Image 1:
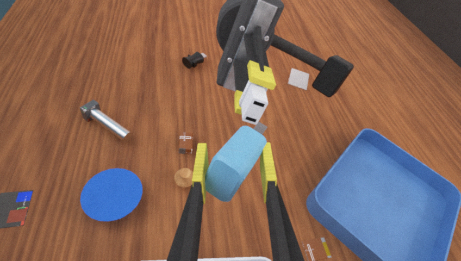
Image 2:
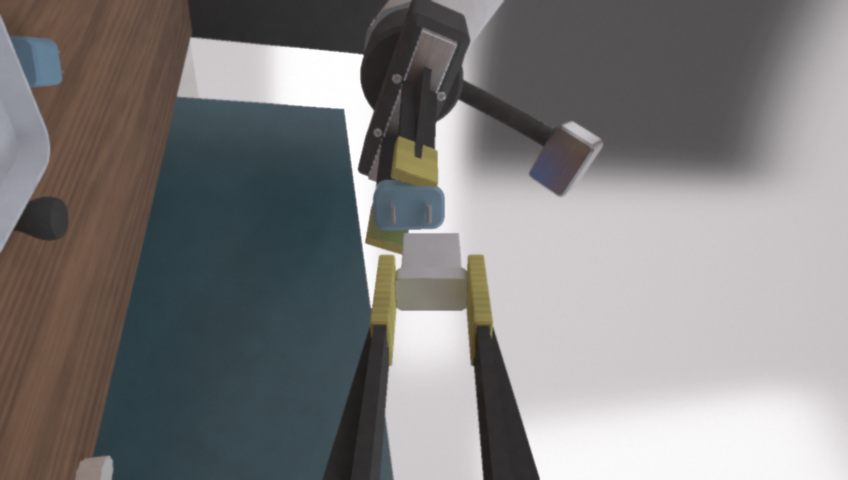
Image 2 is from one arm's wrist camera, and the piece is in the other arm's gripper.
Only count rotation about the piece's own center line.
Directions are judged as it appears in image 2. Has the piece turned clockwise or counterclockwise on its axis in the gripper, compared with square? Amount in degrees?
counterclockwise, 22.3 degrees

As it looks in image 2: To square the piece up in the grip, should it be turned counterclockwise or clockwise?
clockwise

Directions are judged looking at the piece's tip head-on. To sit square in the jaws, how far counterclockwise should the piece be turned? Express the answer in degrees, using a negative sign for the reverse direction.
-22.3

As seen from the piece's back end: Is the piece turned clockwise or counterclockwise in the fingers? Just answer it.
clockwise
